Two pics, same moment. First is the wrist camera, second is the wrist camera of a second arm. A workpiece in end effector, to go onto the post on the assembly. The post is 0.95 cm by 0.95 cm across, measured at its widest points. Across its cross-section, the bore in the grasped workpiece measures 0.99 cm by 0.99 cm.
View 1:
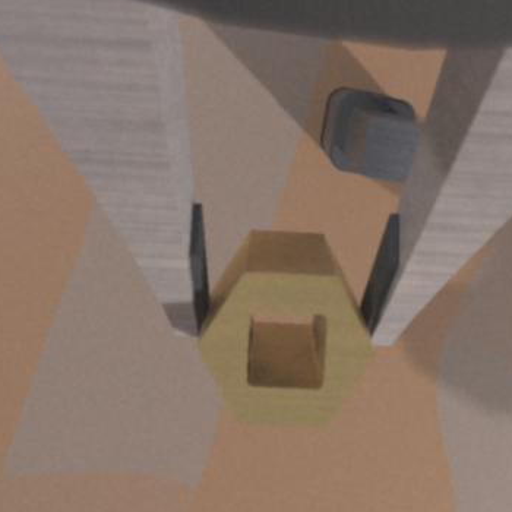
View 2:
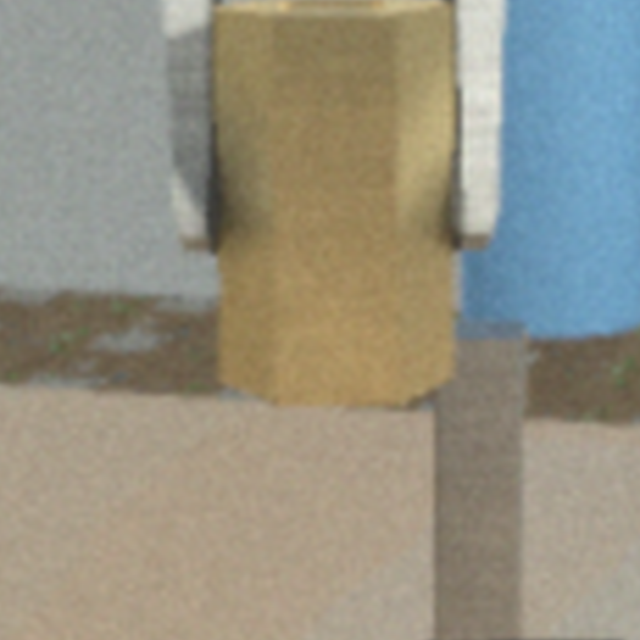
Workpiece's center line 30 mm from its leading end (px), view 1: (286, 337)
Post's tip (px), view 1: (394, 150)
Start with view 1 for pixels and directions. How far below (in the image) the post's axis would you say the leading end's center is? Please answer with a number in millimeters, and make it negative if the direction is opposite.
23
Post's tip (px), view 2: (480, 329)
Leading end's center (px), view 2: (336, 382)
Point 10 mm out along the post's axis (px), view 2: (480, 239)
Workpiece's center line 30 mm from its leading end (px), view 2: (333, 82)
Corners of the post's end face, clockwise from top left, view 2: (439, 319), (525, 320), (523, 340), (434, 338)
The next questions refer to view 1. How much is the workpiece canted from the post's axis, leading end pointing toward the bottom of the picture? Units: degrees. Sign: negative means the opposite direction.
0.0
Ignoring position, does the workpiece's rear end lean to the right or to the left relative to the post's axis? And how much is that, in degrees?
0.0°
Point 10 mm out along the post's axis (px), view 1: (401, 155)
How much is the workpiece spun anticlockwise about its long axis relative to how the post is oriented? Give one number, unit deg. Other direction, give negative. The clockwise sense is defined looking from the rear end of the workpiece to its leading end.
6.8
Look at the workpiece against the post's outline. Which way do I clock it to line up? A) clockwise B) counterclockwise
A
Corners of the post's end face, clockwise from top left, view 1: (370, 115), (429, 125), (417, 185), (358, 175)
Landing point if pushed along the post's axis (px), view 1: (284, 292)
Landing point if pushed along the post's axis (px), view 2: (336, 383)
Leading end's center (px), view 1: (284, 293)
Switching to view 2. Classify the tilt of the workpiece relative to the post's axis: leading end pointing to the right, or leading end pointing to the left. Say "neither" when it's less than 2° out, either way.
neither
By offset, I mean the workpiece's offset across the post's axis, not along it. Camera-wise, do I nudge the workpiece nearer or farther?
farther
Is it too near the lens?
Yes
